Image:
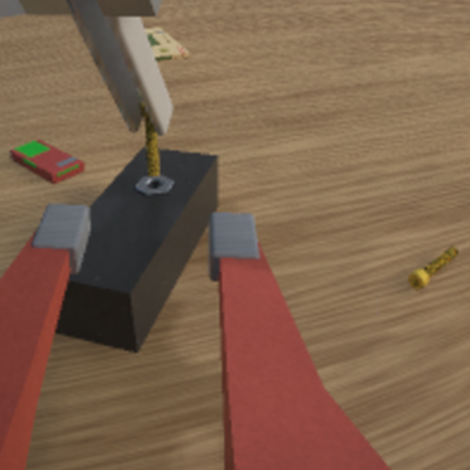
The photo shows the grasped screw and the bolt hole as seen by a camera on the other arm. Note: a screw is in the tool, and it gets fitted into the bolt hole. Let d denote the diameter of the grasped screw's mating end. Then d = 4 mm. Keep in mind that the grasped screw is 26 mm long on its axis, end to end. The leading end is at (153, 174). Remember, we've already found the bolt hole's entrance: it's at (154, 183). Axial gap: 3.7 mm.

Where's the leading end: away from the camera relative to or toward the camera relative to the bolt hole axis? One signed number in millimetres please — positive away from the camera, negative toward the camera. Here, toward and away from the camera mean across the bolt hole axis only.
-0.1
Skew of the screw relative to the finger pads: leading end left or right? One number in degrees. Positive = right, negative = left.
0
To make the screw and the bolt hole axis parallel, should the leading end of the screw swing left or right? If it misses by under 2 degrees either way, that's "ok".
ok
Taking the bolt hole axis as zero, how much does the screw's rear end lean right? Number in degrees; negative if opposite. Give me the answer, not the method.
0
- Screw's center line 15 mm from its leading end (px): (151, 133)
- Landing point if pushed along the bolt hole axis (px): (154, 183)
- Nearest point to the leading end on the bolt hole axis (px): (153, 173)
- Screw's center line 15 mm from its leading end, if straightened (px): (151, 133)
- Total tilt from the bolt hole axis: 0 degrees
